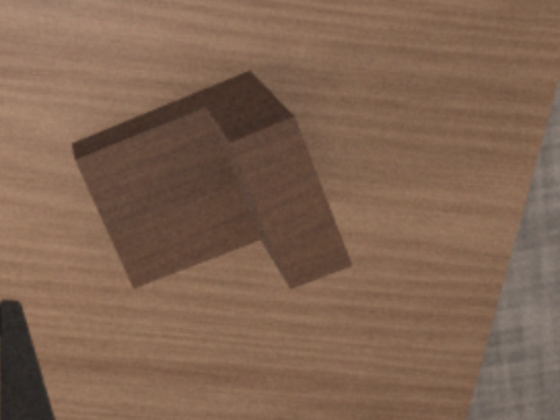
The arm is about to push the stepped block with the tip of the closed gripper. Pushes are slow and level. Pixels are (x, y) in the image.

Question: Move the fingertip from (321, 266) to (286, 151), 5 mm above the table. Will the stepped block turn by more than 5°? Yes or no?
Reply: Yes
